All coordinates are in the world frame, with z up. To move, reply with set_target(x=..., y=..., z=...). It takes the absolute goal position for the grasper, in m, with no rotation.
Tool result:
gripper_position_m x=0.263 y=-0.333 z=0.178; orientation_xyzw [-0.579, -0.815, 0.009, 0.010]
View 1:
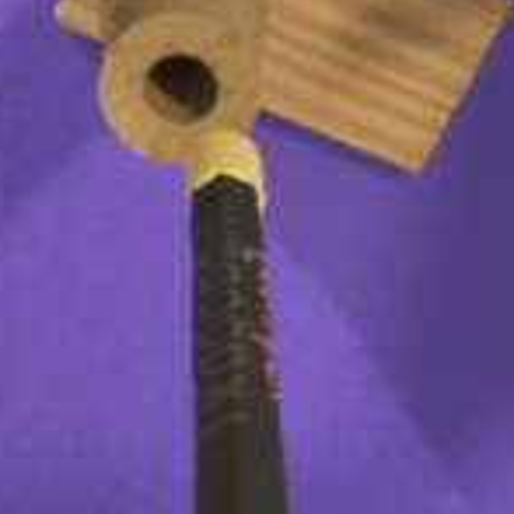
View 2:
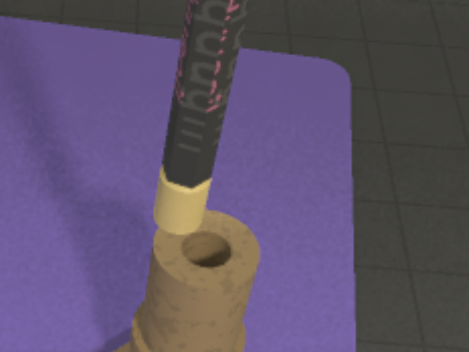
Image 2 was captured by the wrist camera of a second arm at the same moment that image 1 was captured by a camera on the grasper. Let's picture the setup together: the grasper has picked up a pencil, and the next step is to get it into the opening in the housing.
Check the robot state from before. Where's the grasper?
x=0.263 y=-0.333 z=0.178
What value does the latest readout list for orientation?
[-0.579, -0.815, 0.009, 0.010]
